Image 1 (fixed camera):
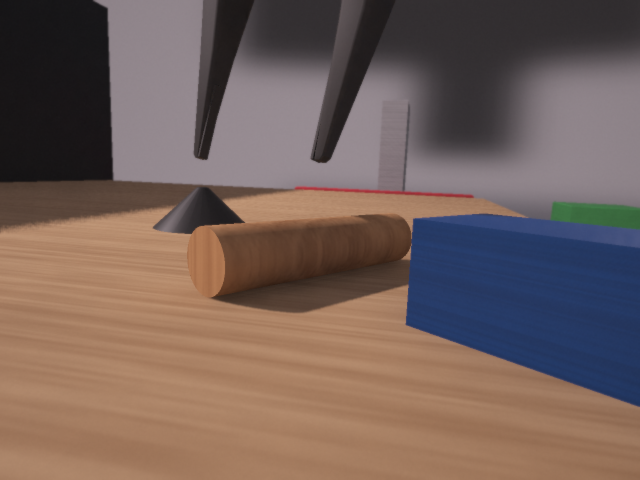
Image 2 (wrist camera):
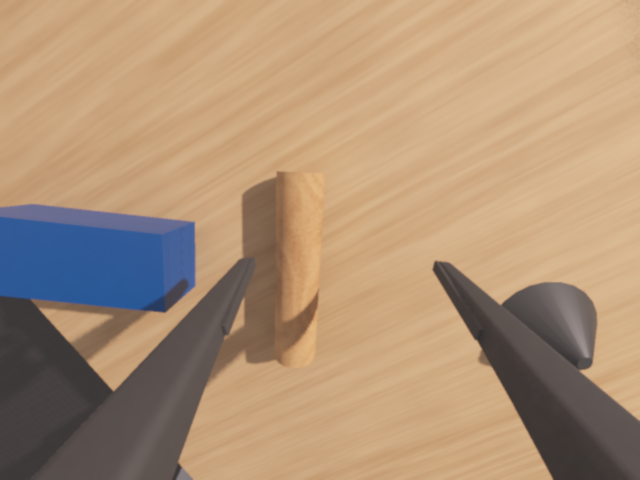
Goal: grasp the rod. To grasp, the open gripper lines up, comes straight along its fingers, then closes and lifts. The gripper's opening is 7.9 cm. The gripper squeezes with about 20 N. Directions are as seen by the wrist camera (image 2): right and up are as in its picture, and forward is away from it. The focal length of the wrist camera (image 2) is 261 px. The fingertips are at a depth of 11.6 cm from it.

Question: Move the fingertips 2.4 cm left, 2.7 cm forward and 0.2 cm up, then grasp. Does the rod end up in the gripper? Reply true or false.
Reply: false

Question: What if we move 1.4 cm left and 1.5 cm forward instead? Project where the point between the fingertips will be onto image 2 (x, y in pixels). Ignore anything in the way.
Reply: (314, 260)

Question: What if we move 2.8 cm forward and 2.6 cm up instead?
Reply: (339, 210)
